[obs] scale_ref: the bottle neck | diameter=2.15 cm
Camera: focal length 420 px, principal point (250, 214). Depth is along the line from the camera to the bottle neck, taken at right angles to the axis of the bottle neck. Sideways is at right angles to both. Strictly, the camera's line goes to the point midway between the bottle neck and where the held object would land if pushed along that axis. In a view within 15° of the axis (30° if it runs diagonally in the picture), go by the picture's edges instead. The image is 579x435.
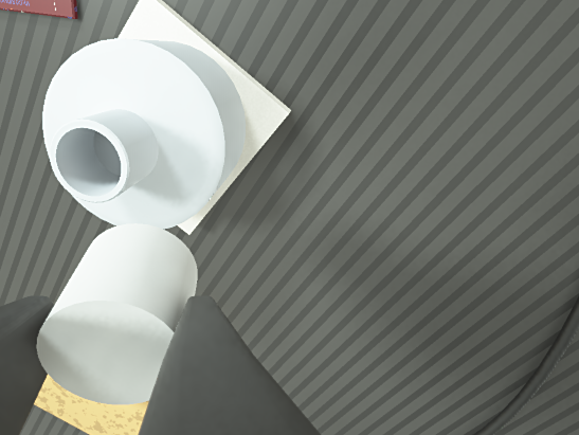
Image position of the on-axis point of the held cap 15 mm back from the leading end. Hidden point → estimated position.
(127, 312)

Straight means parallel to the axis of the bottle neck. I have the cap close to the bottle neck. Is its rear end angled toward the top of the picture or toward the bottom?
Bottom

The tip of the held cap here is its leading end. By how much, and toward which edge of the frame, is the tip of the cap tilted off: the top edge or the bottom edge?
12° toward the top edge

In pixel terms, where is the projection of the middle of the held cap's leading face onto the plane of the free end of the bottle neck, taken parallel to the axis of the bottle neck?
(154, 256)

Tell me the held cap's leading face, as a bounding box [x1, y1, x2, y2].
[85, 223, 197, 313]

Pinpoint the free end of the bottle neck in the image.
(88, 163)

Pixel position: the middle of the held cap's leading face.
(142, 271)

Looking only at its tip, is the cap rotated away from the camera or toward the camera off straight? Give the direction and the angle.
Away from the camera, 4°

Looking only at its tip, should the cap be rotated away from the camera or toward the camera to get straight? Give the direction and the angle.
Toward the camera, 4°

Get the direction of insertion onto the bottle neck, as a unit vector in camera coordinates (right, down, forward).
[0.17, -0.36, 0.92]

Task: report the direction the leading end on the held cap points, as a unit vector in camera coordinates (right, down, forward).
[-0.02, -0.47, 0.88]

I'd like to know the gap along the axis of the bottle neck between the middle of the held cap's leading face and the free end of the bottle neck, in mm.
8

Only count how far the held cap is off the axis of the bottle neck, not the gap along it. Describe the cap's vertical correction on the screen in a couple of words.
Move it up

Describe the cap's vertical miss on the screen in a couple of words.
Too far down

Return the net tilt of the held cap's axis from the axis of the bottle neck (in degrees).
13
